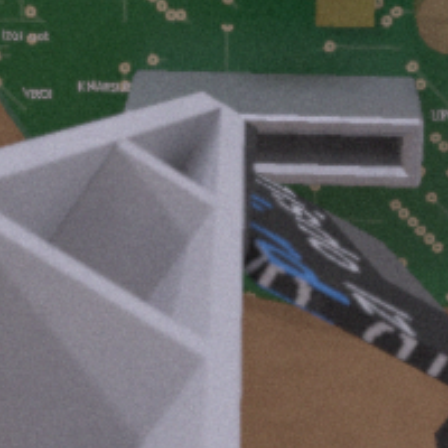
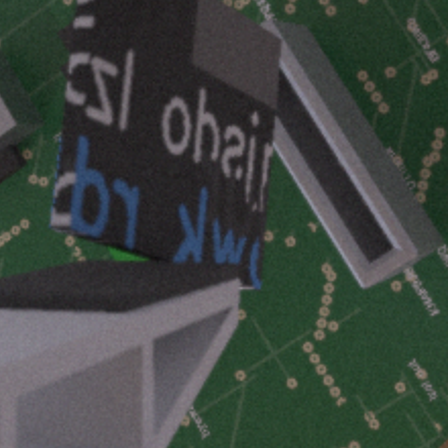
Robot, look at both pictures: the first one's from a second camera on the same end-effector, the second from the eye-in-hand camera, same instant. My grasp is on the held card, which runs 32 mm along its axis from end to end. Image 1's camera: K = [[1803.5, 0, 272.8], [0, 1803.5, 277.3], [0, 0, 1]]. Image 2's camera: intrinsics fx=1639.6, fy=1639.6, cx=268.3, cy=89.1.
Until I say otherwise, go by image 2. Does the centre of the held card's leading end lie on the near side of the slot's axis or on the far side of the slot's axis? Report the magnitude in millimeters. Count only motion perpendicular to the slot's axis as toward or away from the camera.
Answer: 1 mm to the far side
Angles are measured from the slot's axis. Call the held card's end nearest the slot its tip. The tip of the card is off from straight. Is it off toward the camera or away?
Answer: toward
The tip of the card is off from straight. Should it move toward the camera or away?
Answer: away
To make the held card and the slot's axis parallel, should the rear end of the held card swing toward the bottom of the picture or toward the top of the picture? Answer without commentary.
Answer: down
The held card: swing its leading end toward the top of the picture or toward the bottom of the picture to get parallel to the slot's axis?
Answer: up
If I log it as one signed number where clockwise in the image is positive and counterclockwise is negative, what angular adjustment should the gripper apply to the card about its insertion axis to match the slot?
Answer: -33°
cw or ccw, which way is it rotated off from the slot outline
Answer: cw
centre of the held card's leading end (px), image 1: [271, 192]
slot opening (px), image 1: [272, 150]
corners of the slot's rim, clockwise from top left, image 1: [142, 131], [403, 138], [401, 169], [142, 162]
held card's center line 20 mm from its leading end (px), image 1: [341, 278]
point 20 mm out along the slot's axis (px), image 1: [269, 228]
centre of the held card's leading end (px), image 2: [262, 162]
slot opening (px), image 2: [315, 152]
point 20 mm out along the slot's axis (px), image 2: [255, 158]
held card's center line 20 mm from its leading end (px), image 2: [155, 112]
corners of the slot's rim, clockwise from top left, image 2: [239, 59], [263, 42], [393, 248], [367, 264]
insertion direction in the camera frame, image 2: [0.30, 0.01, 0.95]
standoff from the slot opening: 15 mm
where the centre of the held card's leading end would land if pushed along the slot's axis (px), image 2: [305, 158]
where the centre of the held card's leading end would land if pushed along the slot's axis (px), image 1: [273, 138]
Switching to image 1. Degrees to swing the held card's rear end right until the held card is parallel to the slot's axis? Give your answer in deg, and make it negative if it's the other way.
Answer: -17
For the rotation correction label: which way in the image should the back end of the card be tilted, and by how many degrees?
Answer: Left, 17°
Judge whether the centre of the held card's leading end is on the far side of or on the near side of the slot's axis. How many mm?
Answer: 1 mm to the near side
